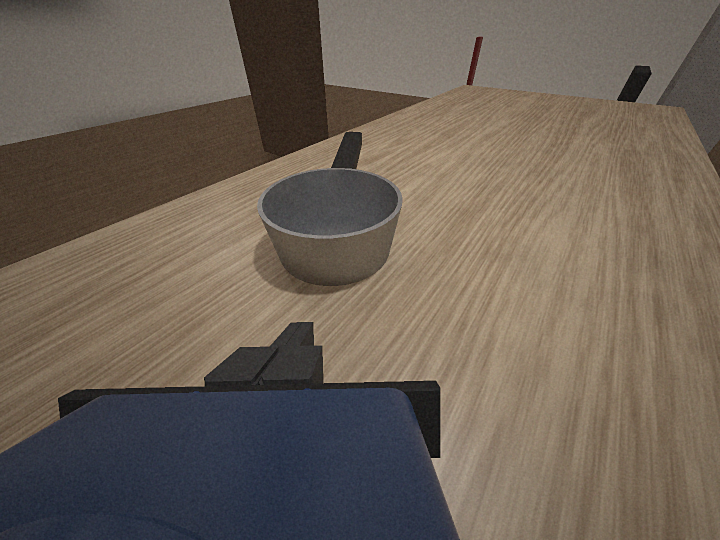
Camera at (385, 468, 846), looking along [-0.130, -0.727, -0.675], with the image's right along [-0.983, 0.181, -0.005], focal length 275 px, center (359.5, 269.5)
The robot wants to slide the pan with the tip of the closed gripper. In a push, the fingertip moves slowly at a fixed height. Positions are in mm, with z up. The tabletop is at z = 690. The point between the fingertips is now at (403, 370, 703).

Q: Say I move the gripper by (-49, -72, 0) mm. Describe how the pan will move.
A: It slides, and turns counterclockwise by about 15° (seen from above).

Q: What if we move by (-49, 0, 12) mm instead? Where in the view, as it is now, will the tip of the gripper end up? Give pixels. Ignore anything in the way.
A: (382, 316)
